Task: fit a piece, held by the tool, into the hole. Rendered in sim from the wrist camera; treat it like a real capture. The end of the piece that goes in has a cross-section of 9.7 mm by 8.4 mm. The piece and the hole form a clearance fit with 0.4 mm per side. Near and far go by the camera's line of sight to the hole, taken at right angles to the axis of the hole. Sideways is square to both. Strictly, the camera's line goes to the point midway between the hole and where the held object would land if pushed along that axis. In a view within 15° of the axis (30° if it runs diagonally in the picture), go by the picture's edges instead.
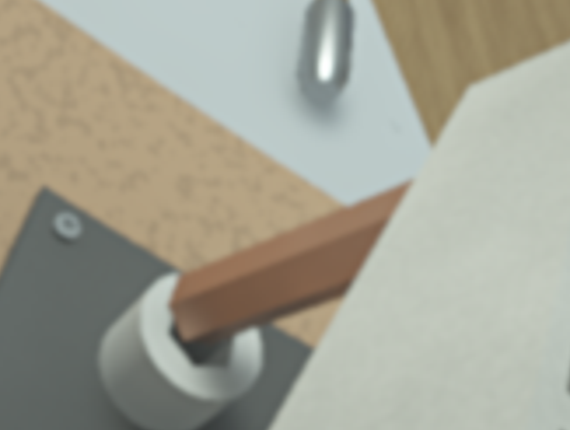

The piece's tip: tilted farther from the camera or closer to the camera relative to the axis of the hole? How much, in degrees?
closer, 4 degrees
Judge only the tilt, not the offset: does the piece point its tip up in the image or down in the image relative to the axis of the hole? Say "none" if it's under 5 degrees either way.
up
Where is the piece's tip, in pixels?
(191,311)
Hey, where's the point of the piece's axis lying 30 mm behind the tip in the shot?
(373,241)
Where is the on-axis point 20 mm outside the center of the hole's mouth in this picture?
(286,262)
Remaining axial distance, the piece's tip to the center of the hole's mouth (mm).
1.2 mm
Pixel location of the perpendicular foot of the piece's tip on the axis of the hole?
(207,331)
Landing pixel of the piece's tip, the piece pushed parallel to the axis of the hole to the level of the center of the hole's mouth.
(187,315)
